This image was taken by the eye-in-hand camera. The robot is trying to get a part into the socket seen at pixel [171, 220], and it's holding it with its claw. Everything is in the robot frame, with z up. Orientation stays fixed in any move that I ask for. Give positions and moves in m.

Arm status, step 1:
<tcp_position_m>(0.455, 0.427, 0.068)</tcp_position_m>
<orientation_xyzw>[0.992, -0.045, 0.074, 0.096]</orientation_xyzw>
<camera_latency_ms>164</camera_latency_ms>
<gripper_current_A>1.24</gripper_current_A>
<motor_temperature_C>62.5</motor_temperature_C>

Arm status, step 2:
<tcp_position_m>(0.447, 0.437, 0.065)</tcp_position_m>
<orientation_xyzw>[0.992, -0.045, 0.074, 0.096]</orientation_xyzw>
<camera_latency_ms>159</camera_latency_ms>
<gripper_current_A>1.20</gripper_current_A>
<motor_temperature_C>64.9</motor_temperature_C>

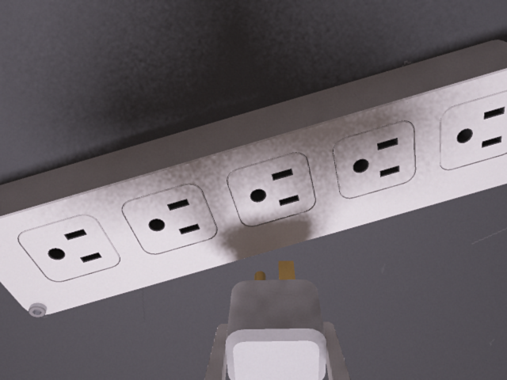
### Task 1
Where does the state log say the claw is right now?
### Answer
(0.447, 0.437, 0.065)
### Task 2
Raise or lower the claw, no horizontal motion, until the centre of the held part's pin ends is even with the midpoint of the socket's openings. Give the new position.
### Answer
(0.447, 0.437, 0.059)
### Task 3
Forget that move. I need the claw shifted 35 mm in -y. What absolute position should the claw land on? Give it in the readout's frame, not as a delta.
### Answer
(0.447, 0.402, 0.065)
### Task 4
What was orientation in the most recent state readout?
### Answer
[0.992, -0.045, 0.074, 0.096]
